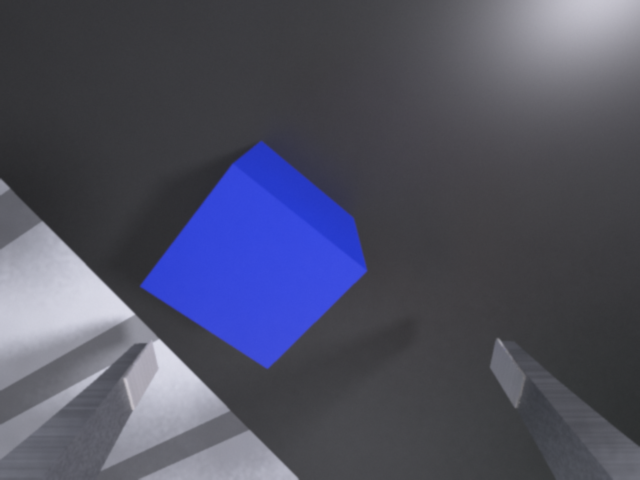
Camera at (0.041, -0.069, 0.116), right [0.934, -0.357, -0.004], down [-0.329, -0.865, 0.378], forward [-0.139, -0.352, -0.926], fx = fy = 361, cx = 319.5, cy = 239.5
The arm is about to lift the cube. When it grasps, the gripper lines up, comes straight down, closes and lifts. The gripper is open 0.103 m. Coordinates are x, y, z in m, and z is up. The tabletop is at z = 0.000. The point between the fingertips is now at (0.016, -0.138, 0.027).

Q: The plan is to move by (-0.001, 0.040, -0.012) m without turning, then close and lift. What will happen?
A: It's held firmly, and lifts cleanly.
